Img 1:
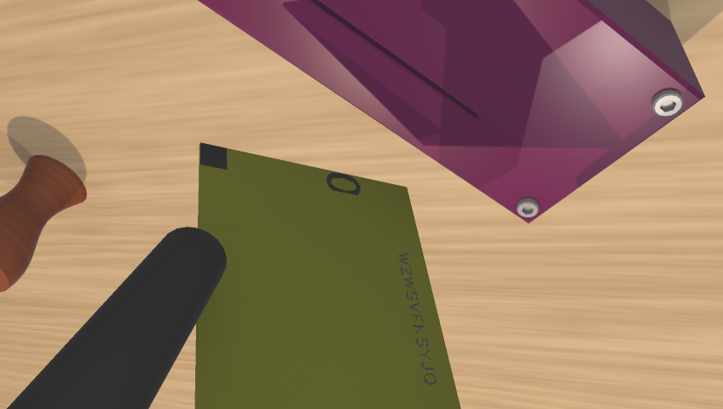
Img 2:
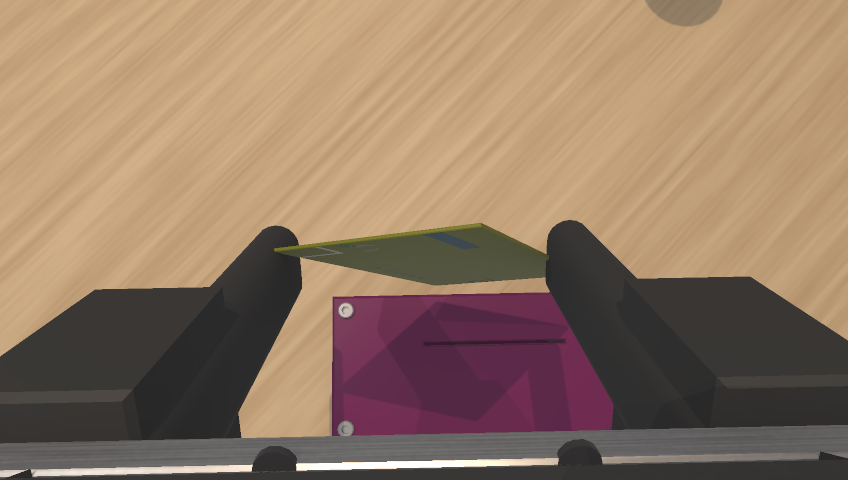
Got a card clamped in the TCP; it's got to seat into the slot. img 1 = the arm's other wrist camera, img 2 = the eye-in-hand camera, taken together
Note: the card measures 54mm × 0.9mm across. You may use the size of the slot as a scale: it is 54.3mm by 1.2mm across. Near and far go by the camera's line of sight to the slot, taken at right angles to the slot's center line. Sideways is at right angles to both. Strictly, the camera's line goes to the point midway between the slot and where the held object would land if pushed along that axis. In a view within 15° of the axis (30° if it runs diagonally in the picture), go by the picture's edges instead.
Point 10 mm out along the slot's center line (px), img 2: (497, 342)
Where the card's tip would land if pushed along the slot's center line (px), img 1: (343, 111)
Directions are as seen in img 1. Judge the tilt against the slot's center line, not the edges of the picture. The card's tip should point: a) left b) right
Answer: b
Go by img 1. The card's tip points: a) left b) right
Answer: a
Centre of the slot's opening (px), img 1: (391, 56)
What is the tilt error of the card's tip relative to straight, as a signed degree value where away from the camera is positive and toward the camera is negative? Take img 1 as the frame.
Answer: -6°
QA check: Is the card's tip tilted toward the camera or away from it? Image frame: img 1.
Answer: The tip is tilted 6° toward the camera.
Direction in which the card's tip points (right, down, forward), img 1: [-0.16, -0.84, 0.52]
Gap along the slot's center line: 26 mm
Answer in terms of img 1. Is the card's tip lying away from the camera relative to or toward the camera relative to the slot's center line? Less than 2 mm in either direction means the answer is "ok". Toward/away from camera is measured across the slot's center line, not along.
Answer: Away
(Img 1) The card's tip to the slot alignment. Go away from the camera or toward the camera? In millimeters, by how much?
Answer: Toward, 21 mm
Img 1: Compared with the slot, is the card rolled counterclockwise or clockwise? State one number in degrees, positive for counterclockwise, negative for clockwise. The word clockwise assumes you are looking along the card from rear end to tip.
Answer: 0
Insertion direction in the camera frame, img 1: [0.24, -0.66, 0.71]
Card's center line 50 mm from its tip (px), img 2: (440, 260)
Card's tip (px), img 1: (314, 167)
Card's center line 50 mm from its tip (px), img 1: (342, 379)
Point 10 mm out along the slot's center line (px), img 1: (382, 76)
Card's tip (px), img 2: (505, 279)
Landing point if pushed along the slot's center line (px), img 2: (496, 286)
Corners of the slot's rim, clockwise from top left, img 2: (426, 342), (562, 339), (562, 342), (426, 345)
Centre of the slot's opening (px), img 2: (494, 342)
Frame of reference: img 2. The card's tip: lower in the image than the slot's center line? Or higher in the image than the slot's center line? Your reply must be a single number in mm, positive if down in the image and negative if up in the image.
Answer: -22
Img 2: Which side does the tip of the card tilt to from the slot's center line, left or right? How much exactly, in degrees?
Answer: Right, 28°
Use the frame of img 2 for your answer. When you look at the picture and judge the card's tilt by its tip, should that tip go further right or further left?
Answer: The tip should go further left.
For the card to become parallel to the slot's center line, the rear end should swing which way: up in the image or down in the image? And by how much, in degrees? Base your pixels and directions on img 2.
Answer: Down, 1°
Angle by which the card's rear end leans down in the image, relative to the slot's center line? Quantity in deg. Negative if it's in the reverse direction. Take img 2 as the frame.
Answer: -1
